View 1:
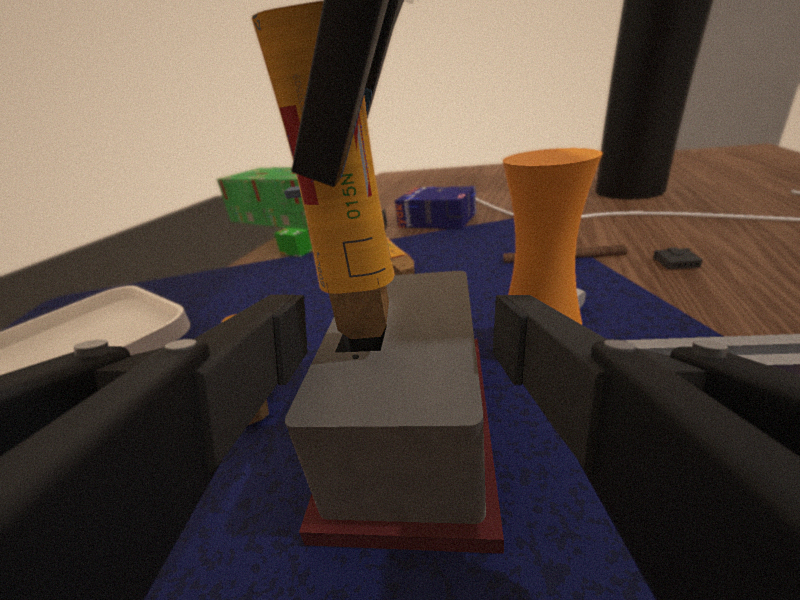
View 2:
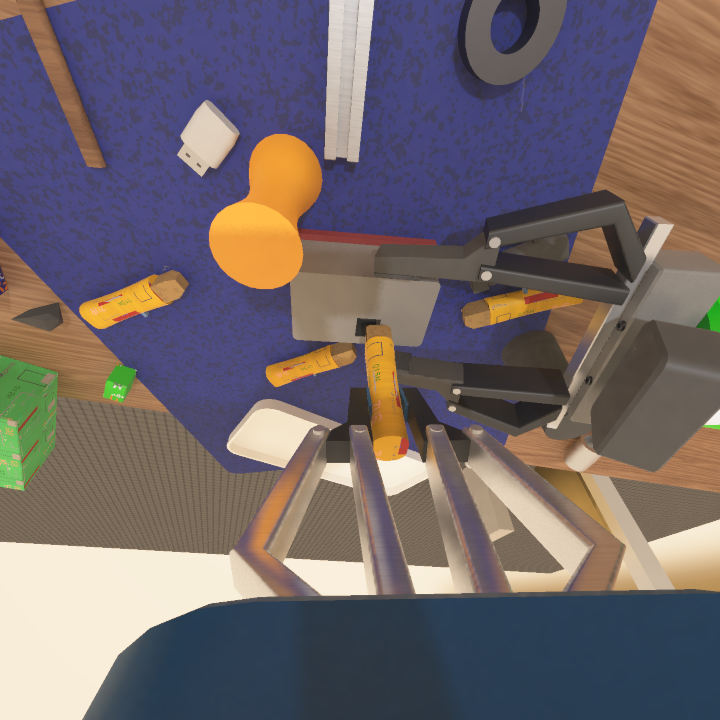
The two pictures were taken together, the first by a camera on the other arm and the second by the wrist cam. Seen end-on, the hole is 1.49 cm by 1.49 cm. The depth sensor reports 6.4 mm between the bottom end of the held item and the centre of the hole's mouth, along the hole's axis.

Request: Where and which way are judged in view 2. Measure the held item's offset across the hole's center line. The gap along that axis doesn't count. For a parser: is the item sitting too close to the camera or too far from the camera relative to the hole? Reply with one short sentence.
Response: It is too close to the camera.

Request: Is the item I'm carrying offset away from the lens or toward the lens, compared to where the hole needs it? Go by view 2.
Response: It's offset toward the lens.

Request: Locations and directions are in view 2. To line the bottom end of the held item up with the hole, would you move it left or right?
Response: Left

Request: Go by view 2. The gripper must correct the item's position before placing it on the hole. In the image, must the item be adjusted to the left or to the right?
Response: To the left
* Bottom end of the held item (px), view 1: [367, 329]
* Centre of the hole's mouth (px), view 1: [362, 338]
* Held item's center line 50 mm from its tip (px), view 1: [333, 161]
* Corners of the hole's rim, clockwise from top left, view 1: [345, 326], [387, 324], [380, 350], [334, 352]
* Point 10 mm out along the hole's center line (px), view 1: [356, 312]
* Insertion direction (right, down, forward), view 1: [0.13, 0.87, 0.47]
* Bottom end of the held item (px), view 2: [376, 330]
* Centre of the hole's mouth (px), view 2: [367, 328]
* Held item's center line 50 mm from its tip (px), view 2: [383, 395]
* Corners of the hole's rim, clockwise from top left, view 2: [357, 318], [381, 319], [377, 337], [354, 336]
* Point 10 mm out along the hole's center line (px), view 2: [368, 338]
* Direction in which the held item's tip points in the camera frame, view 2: [-0.02, -0.71, 0.70]
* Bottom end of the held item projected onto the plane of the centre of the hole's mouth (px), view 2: [376, 323]
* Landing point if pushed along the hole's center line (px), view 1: [370, 346]

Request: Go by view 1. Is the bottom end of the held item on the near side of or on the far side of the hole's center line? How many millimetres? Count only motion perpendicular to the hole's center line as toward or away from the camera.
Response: Near side, 5.8 mm
